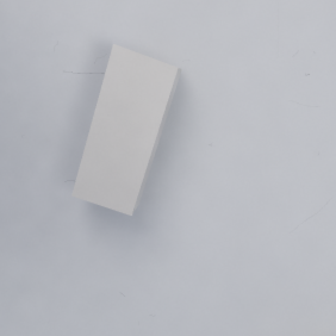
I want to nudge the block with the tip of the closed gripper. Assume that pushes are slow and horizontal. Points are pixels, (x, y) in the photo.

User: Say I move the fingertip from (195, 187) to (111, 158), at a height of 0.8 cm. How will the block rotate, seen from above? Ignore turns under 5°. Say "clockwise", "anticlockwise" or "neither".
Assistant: clockwise
